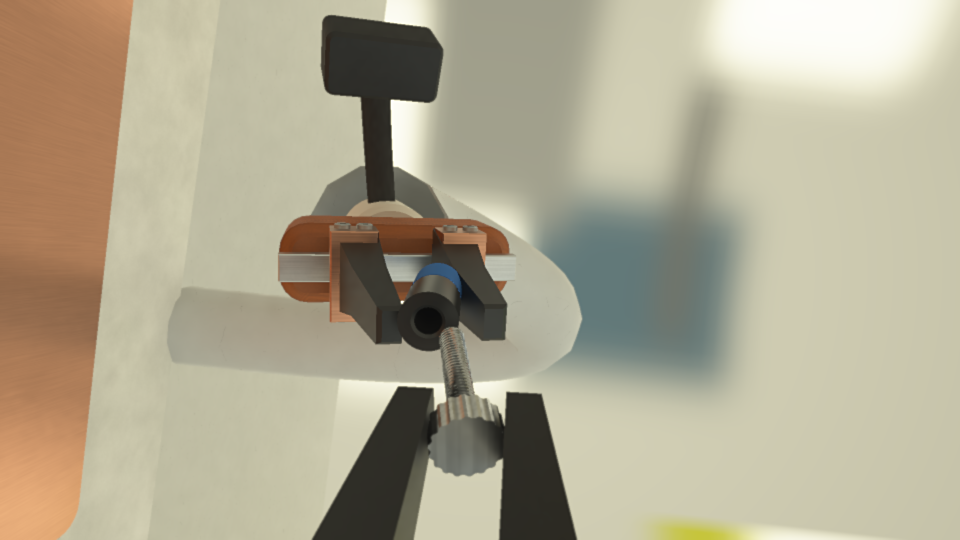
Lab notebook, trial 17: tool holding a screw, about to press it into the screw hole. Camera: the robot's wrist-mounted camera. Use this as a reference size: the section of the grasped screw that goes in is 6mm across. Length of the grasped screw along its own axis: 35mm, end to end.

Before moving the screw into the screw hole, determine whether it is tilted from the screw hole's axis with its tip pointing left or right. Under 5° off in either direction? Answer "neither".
left

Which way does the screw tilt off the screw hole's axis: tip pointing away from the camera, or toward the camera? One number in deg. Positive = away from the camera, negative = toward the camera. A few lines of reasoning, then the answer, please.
Tip at (451, 337)
30 mm back along its center line: (464, 426)
If it were straight, that would be at (445, 387)
The difference has a component of 37.6 px away from the camera
At about 5.08 px/mm, that's 37.6 / 5.08 = 7.4 mm
Its tail end leans asin(7.4 / 30) = 14° that way, so its tip points toward the camera
=> -14

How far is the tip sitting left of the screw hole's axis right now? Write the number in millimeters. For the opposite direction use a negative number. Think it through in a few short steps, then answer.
Tip at (451, 337), screw hole at (428, 321)
Gap along the axis ≈ 12.2 mm
Pushed straight in, it lands at (453, 322)
Its miss has a component of 25.1 px right
Scale that way ≈ 3.92 px/mm
Offset = 25.1 / 3.92 = 6.4 mm
=> -6.4
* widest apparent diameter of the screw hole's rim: 29 px
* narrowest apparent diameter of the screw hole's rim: 27 px
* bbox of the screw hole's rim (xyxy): [413, 308, 442, 335]
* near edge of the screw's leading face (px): (454, 326)
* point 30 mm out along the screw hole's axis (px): (416, 362)
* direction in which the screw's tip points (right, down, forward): [-0.13, -0.45, 0.88]
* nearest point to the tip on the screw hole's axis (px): (423, 336)
